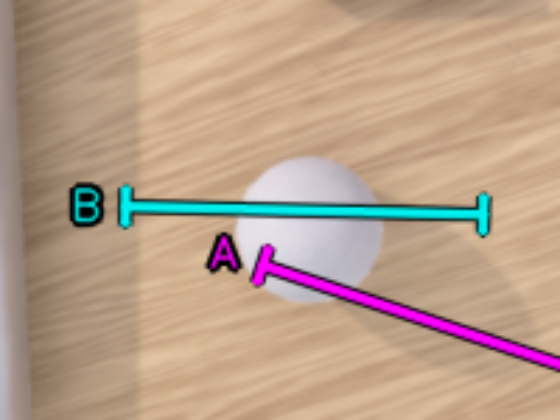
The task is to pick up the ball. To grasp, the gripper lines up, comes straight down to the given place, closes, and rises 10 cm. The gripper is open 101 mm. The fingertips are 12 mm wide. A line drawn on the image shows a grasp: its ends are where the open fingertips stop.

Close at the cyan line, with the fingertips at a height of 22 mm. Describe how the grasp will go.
It's held firmly, and lifts cleanly.
